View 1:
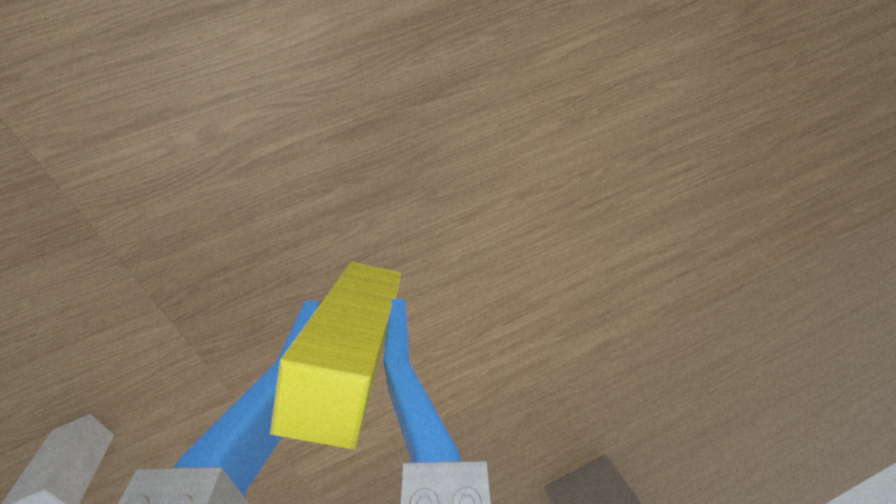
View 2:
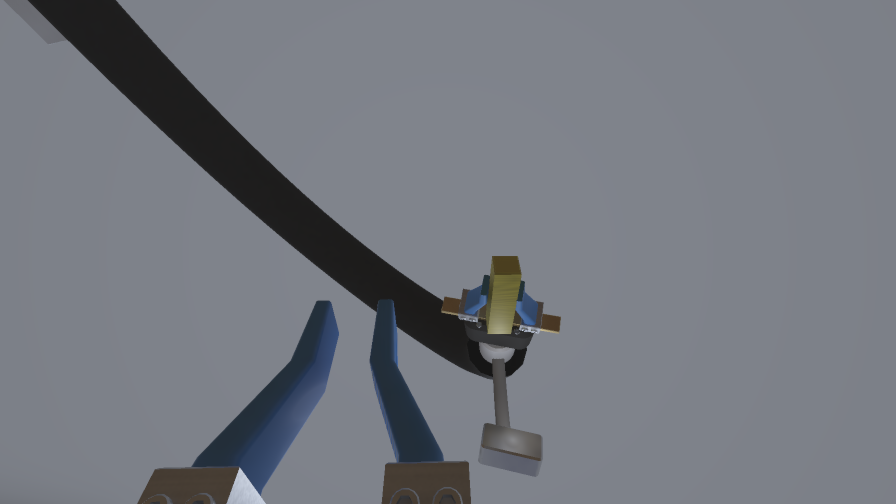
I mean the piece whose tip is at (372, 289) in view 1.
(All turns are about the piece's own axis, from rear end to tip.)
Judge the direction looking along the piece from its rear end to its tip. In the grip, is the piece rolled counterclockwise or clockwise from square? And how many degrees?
Clockwise, 14 deg
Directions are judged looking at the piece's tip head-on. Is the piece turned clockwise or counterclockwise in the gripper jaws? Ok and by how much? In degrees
Counterclockwise, 14 deg
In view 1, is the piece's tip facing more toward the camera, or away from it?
Away
